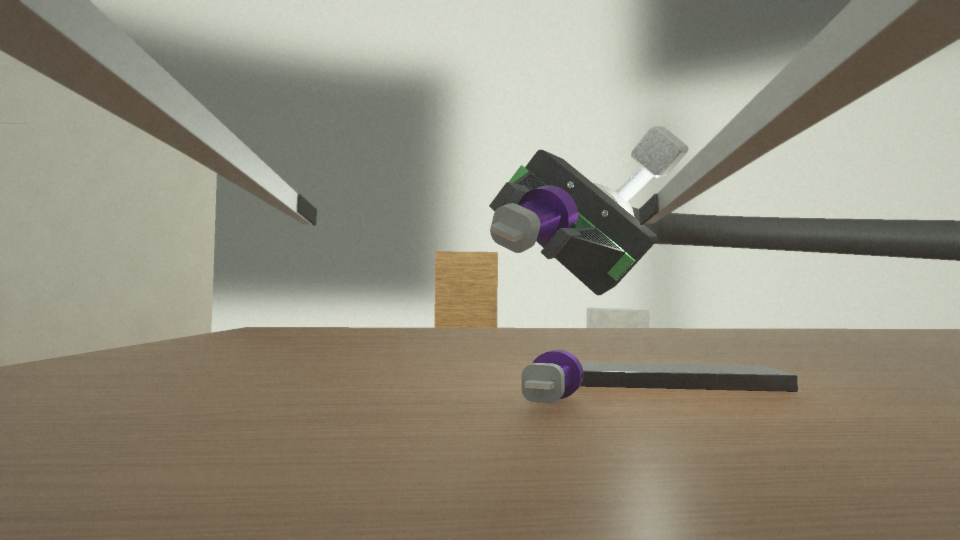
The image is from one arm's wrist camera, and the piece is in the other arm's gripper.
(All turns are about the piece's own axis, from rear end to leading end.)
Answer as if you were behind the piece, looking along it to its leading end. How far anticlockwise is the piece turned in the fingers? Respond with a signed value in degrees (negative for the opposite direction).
-18
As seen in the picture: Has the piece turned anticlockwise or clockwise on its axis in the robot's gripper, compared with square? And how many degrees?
18° anticlockwise
